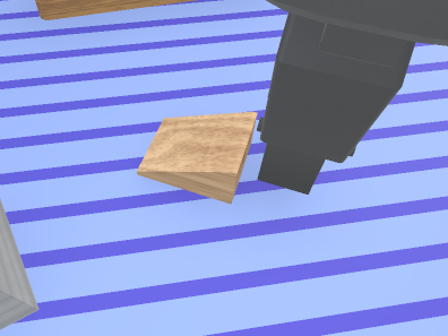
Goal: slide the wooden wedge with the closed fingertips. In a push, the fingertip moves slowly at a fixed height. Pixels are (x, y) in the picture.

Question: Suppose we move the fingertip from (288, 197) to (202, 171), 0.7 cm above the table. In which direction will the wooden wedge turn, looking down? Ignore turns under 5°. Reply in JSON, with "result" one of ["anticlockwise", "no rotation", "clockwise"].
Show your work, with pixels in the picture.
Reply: In the picture, it goes mostly left.
The center of mass is at (207, 153).
The push's line passes below the center of mass.
Pushing left, below the center of mass, turns it clockwise.
Answer: {"result": "clockwise"}
